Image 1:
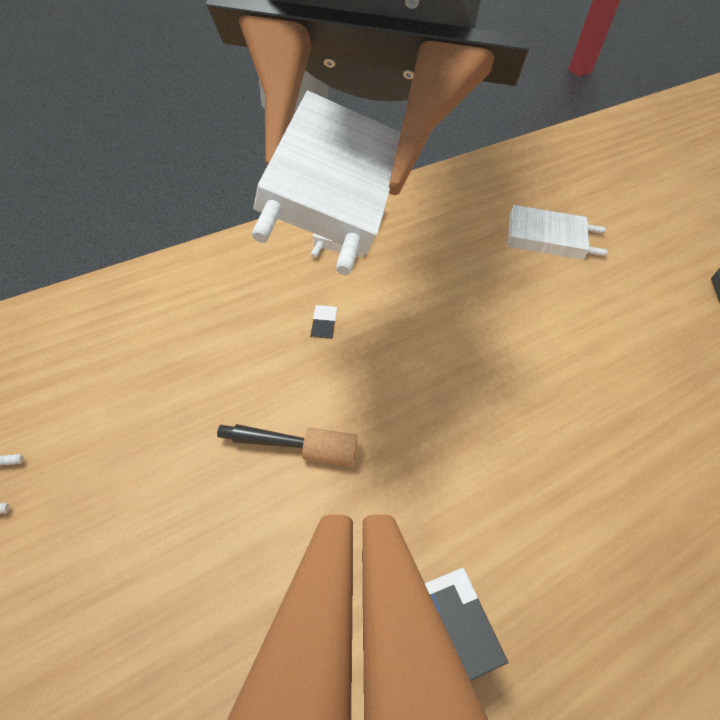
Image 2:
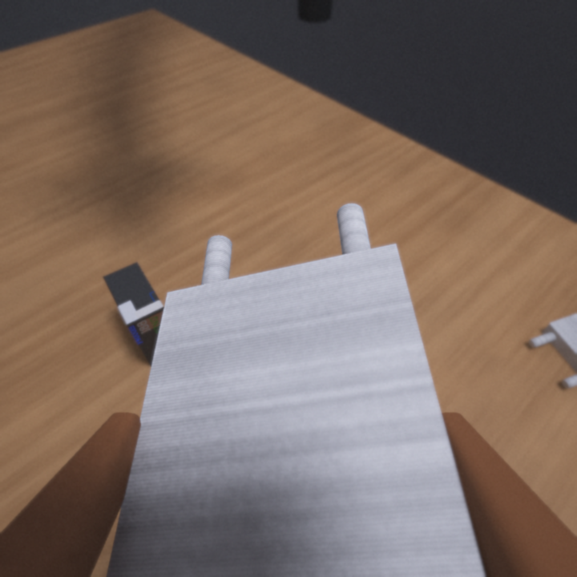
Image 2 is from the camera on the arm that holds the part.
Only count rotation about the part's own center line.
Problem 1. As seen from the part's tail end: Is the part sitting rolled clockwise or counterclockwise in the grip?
counterclockwise
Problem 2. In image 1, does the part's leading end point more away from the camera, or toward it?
toward
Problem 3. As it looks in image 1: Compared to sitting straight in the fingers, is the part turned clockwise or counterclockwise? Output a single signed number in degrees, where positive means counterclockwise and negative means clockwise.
-17
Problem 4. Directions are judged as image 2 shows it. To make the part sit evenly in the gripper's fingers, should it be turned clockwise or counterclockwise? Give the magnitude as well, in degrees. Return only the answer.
clockwise, 17°
